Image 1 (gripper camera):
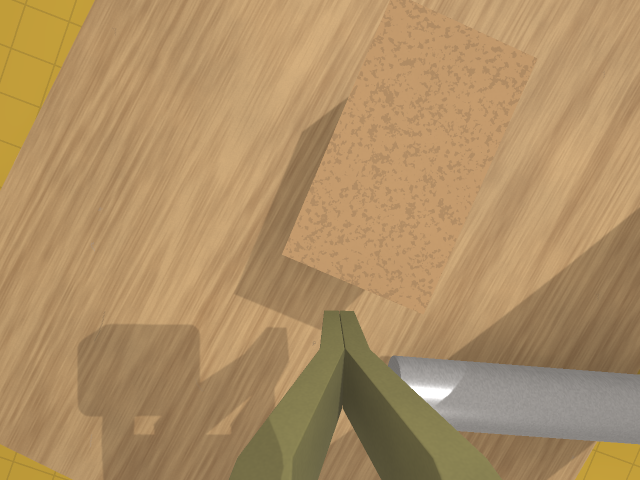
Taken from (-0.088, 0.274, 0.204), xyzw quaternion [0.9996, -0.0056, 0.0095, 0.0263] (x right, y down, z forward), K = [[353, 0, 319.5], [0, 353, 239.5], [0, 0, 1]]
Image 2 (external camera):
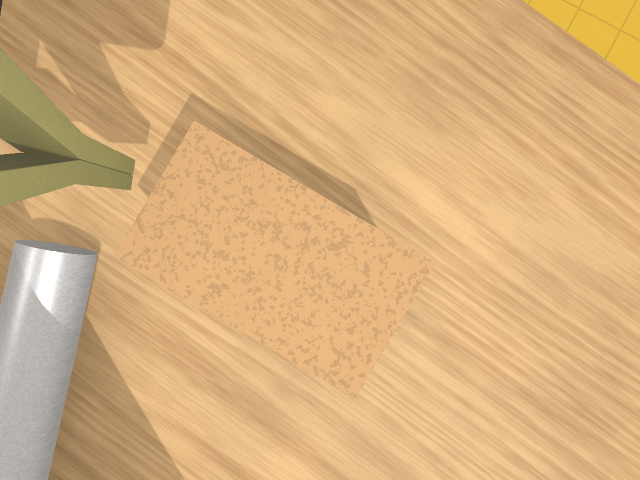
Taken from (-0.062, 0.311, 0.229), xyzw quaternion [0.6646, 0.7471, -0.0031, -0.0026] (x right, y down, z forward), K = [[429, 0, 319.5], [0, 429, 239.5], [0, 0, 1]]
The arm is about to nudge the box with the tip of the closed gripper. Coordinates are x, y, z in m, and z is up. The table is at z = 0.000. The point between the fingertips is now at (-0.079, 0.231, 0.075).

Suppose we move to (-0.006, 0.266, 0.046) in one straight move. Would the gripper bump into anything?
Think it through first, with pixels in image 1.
Path of the gripper's tip: (338, 336) to (494, 238)
Height above the table: 0.075 m to 0.046 m
After 0.015 m, a finger hits the box at (384, 292).
Answer: Yes.
